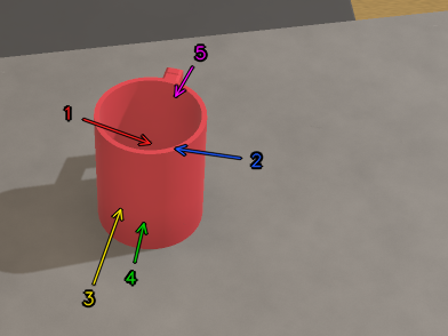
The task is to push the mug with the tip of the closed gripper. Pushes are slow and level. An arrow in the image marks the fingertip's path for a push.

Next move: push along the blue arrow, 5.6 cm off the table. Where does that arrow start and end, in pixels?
From (240, 158) to (176, 148)

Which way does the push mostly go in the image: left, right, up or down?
left

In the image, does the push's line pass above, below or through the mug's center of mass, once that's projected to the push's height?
Through it

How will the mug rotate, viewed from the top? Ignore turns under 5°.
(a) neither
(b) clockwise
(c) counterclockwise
a
